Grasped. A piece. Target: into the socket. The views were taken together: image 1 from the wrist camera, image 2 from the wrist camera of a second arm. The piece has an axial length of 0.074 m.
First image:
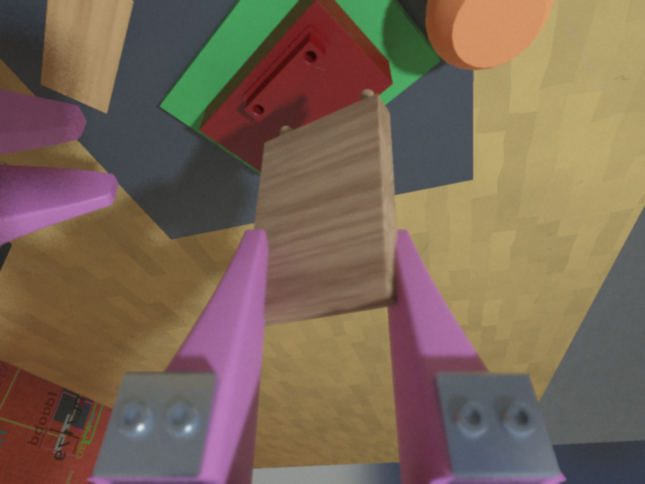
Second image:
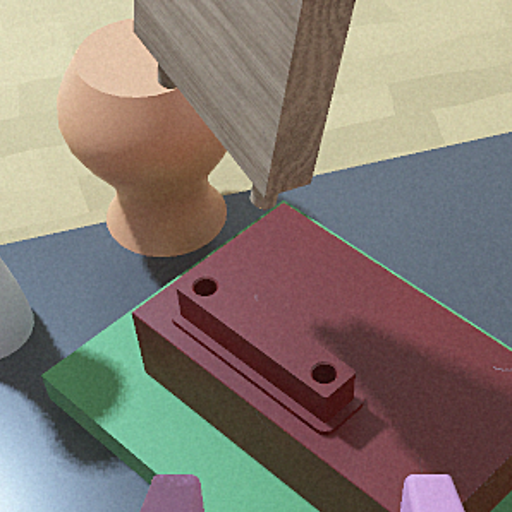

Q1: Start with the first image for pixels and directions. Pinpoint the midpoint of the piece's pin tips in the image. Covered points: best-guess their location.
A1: x=324, y=112

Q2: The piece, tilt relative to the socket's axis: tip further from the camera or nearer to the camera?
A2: nearer

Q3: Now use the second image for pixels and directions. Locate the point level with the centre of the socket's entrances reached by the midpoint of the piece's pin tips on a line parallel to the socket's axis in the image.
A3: x=227, y=265

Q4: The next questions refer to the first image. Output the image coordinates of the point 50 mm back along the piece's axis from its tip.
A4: x=319, y=236

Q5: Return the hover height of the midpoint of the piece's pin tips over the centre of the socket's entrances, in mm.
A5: 31 mm

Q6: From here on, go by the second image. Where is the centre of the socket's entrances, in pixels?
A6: x=263, y=328

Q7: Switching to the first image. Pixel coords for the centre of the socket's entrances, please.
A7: x=282, y=85

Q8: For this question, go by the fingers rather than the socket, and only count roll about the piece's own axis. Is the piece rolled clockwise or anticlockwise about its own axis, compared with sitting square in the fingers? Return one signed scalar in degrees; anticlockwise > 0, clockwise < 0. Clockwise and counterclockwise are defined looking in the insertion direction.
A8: 31

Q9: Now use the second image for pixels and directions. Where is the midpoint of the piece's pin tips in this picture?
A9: x=214, y=140

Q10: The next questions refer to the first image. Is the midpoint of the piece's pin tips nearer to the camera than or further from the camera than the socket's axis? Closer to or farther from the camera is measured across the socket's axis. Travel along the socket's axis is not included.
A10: nearer

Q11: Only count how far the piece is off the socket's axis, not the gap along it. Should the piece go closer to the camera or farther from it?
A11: Farther

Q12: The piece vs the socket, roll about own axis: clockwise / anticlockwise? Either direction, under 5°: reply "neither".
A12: clockwise

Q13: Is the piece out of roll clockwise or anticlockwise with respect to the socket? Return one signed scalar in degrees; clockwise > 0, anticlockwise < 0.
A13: 13

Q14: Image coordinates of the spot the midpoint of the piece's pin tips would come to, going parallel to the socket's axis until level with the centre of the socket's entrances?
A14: x=324, y=68

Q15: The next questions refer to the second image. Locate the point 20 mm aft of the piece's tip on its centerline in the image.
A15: x=227, y=39

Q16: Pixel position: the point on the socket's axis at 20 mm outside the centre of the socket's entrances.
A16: x=258, y=253

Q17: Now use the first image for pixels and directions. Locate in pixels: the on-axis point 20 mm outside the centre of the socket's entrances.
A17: x=279, y=113

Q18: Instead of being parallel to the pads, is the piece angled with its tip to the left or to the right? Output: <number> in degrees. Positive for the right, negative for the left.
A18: 1

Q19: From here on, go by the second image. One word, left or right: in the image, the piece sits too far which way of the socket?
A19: left
